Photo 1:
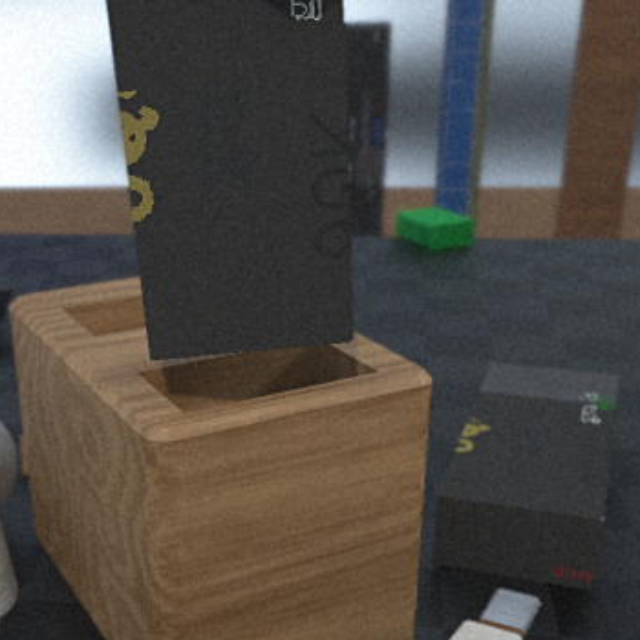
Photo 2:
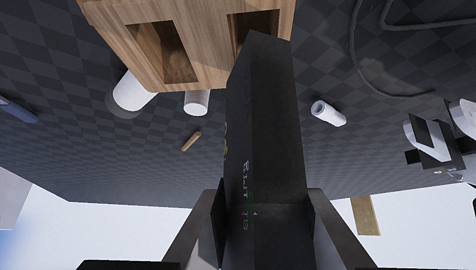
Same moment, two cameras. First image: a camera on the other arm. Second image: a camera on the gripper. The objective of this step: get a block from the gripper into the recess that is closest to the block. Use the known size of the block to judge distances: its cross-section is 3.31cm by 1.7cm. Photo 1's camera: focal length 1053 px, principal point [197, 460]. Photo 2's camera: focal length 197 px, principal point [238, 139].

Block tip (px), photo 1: [249, 333]
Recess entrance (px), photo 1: [256, 372]
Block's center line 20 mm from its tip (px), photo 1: [240, 216]
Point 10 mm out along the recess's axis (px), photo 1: [256, 316]
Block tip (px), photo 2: [253, 64]
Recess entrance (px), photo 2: [254, 50]
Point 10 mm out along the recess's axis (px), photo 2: [255, 67]
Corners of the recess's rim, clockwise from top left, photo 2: [226, 14], [279, 8], [274, 76], [237, 79]
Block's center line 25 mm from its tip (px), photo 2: [255, 113]
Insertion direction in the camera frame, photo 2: [0.01, -0.91, 0.42]
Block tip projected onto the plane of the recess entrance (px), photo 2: [253, 52]
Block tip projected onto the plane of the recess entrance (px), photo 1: [249, 372]
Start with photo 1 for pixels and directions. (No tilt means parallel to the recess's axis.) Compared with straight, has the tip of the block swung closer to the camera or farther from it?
farther
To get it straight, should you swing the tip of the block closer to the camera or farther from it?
closer
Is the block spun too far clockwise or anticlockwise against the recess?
clockwise
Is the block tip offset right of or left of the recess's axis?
Left
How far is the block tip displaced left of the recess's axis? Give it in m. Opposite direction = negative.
0.001
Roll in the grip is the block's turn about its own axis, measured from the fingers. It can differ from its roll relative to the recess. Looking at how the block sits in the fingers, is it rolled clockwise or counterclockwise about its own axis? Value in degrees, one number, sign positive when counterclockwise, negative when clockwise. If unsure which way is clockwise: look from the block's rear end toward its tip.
-25
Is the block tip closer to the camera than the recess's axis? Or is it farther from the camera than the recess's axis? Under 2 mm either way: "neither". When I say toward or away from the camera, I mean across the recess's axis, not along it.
neither
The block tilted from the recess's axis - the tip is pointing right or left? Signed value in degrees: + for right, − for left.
4
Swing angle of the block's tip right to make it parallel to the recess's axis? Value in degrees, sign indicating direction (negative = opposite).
-4
